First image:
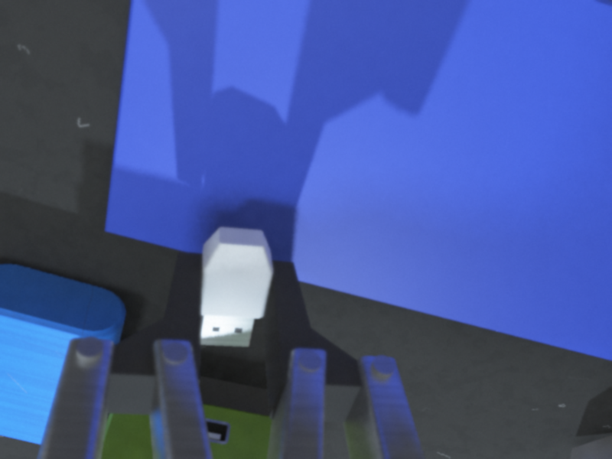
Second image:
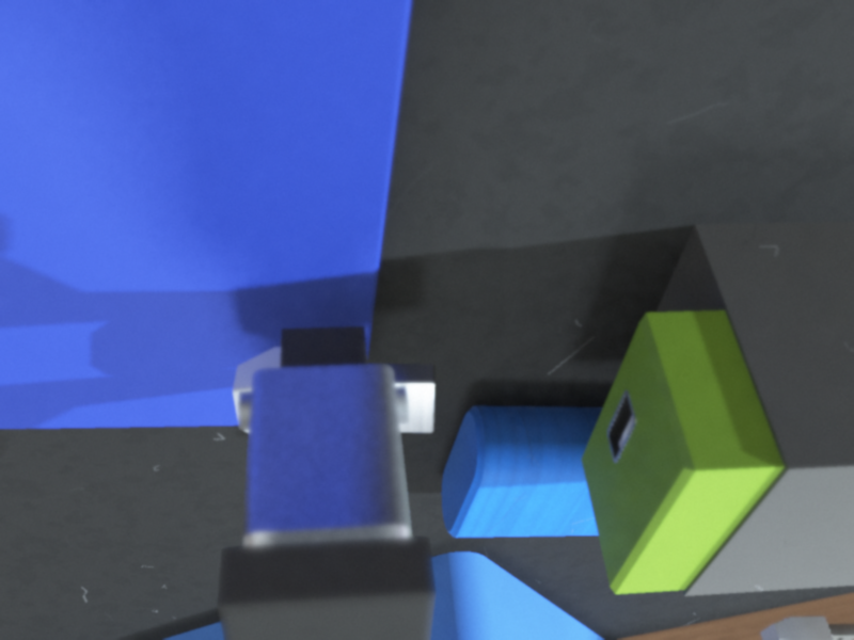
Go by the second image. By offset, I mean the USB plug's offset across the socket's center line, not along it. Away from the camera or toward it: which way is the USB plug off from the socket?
away
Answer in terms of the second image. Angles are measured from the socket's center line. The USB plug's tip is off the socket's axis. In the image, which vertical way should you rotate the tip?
Up
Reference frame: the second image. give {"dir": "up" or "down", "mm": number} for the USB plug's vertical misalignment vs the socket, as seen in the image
{"dir": "up", "mm": 5.9}
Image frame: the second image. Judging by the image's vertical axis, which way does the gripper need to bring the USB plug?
Down
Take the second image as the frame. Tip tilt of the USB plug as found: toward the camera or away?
As found, the tip is tilted 4.9° toward the camera.
